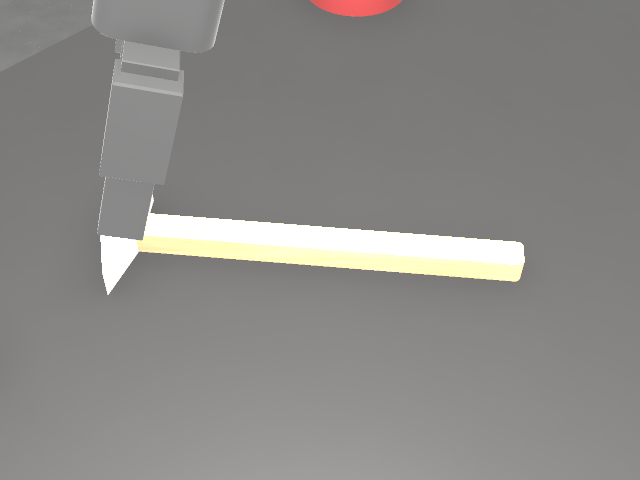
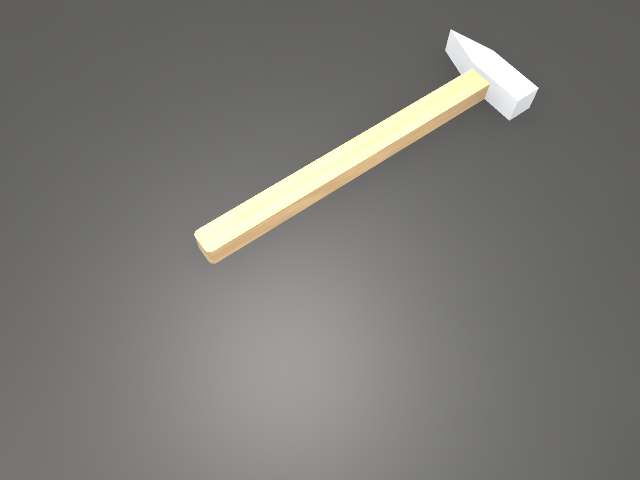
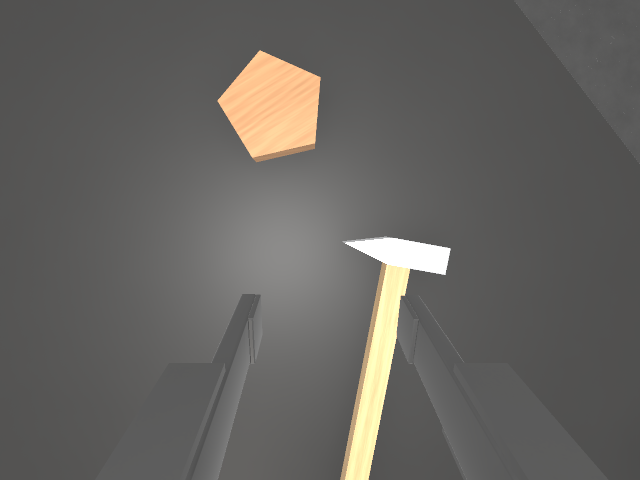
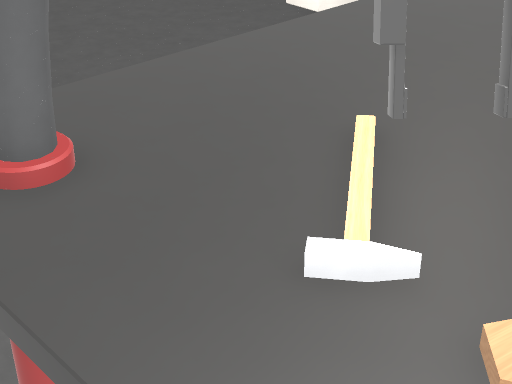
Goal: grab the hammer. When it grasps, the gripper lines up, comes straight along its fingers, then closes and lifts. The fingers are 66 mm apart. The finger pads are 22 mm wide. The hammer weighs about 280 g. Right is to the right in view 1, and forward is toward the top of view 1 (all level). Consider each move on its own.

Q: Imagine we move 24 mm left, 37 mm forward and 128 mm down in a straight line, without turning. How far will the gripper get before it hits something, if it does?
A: About 100 mm

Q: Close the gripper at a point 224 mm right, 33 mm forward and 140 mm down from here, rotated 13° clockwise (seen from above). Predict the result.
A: A finger hits the table on the way in.

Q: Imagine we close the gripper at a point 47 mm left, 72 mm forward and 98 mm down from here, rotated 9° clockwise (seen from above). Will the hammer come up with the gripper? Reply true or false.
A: false

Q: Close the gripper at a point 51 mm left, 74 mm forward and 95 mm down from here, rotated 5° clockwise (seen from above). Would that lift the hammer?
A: No

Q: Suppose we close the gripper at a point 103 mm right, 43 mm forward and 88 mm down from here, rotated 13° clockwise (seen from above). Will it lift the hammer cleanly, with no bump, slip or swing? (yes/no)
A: no

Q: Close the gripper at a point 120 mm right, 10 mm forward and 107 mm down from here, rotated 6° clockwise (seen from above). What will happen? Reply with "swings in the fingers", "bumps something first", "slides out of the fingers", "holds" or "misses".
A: bumps something first

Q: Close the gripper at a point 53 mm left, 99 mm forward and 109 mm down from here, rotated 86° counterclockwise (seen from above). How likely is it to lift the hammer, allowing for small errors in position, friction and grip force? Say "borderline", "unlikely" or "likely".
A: unlikely

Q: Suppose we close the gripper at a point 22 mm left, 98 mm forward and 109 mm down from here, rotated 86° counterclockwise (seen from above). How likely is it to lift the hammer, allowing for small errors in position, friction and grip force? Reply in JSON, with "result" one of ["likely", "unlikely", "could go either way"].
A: {"result": "likely"}

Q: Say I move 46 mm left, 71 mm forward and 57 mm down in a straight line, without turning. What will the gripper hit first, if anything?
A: Nothing

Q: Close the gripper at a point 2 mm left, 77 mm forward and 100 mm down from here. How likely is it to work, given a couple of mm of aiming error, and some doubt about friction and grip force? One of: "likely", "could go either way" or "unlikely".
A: could go either way
